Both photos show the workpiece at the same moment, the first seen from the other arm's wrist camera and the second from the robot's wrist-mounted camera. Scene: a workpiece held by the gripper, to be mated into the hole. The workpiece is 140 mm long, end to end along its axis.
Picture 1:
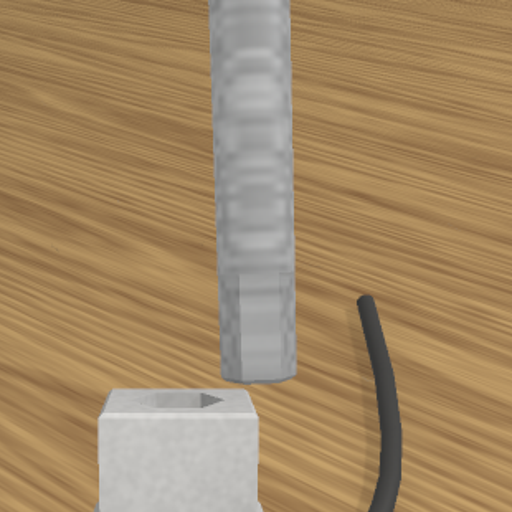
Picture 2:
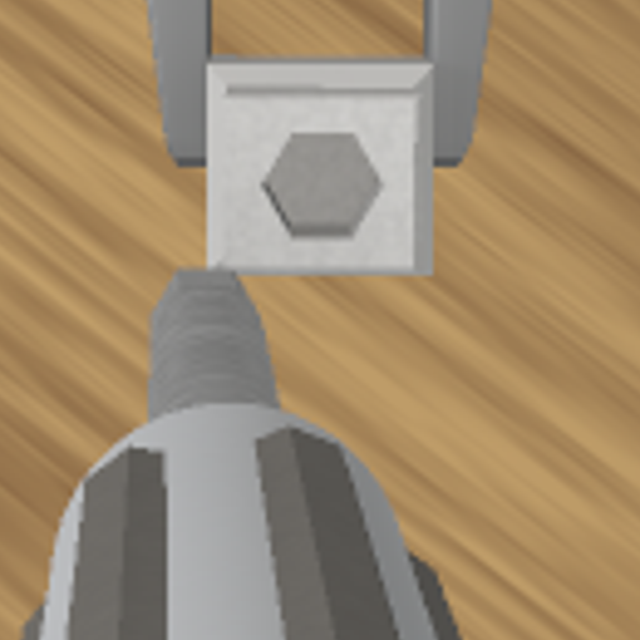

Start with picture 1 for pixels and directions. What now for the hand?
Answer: Tilt the workpiece's tail end 2° right, pivoting on its tip. Move the workpiece 7 mm left and 9 mm towards the camera. Then push it straight in.
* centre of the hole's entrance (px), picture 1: (178, 399)
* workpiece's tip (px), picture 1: (258, 380)
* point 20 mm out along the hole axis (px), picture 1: (178, 157)
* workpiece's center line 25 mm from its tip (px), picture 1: (251, 103)
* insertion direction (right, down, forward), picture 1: [0.00, 0.98, 0.20]
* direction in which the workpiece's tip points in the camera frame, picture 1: [0.04, 0.98, 0.17]
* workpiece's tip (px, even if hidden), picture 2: (205, 313)
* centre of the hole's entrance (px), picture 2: (322, 185)
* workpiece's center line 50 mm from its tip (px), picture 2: (221, 494)
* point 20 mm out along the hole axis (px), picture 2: (328, 217)
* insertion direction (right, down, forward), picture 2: [0.00, -0.07, 1.00]
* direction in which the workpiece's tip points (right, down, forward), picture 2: [-0.04, -0.10, 0.99]
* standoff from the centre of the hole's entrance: 0 mm
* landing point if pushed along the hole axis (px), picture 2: (205, 313)
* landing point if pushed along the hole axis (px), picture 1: (258, 383)
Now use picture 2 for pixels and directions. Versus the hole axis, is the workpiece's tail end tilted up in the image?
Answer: no
